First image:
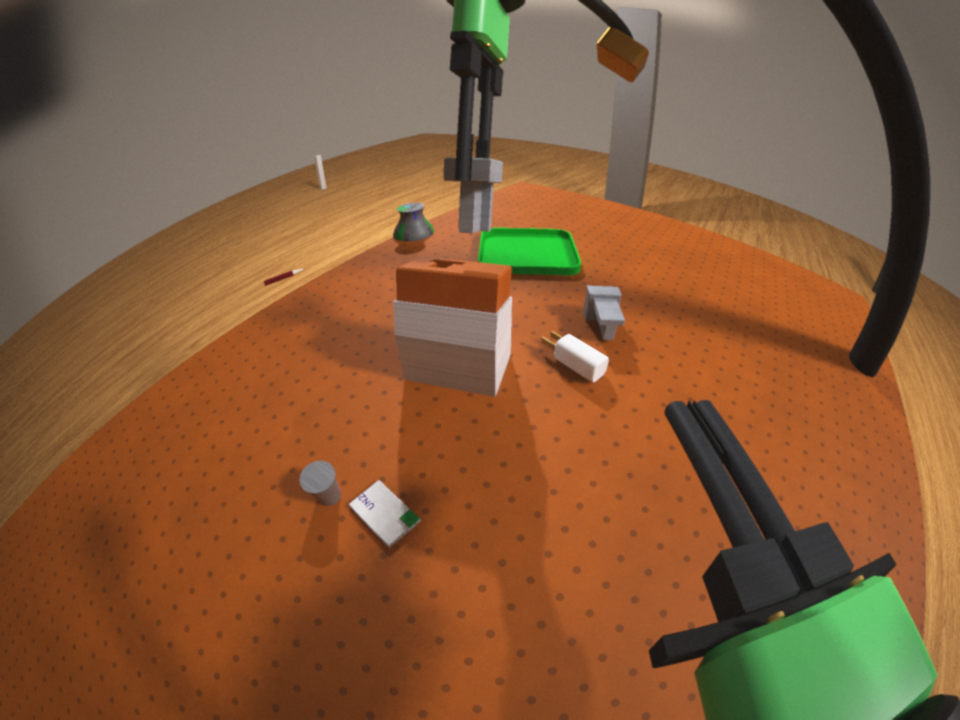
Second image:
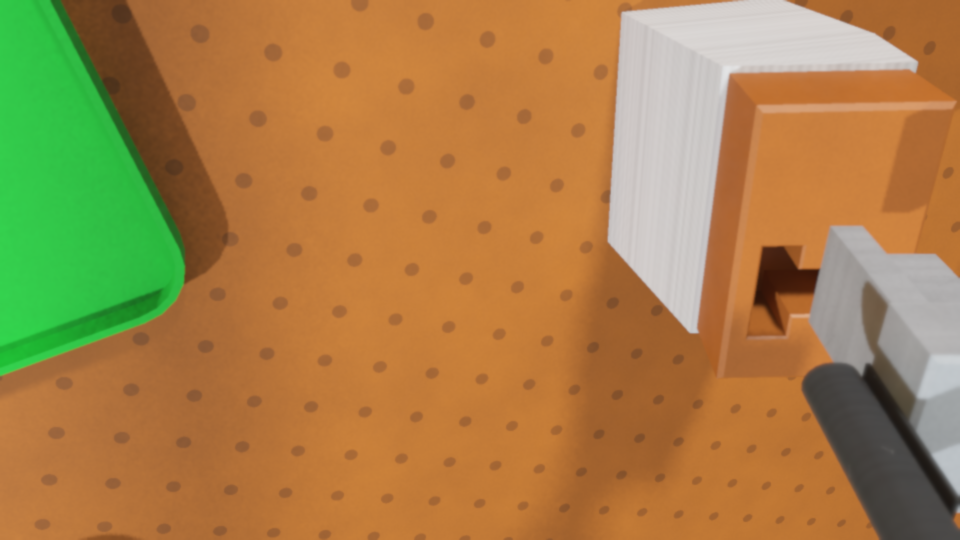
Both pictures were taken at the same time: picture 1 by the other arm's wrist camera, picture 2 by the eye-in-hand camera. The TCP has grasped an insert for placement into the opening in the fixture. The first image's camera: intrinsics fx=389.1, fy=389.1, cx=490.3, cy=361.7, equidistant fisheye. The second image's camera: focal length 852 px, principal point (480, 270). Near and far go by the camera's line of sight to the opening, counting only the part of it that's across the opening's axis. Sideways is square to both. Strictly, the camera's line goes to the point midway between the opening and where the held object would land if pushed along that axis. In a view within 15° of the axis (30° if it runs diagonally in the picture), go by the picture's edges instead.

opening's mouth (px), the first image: (443, 263)
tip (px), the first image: (471, 231)
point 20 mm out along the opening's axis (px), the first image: (444, 238)
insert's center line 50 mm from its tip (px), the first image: (474, 164)
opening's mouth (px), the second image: (808, 293)
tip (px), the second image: (873, 273)
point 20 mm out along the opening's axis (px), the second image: (836, 337)
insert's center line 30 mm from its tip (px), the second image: (938, 355)
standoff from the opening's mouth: 27 mm
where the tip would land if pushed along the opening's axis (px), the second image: (828, 217)
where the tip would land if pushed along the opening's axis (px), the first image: (469, 266)

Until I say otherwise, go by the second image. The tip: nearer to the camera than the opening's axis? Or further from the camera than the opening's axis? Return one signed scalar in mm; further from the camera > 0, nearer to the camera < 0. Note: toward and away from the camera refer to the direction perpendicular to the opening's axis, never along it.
-16

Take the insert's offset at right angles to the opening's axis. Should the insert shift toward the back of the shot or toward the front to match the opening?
Toward the back
